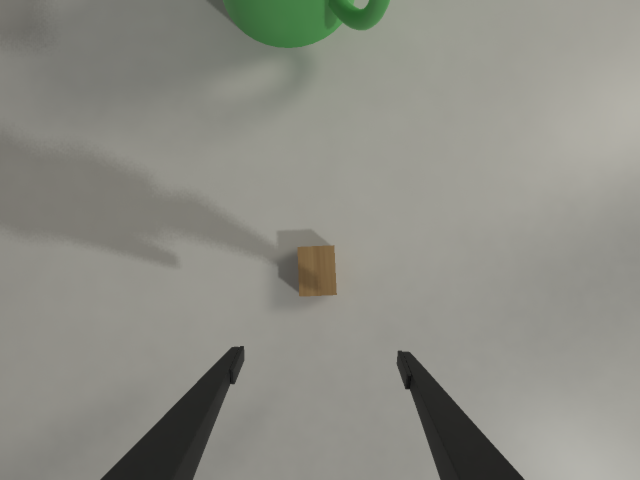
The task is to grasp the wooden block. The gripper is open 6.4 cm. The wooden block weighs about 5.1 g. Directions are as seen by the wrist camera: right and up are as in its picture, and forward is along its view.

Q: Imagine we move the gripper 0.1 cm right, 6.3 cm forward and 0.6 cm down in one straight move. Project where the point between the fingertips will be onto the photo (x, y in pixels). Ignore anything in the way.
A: [321, 327]

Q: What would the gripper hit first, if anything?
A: The table
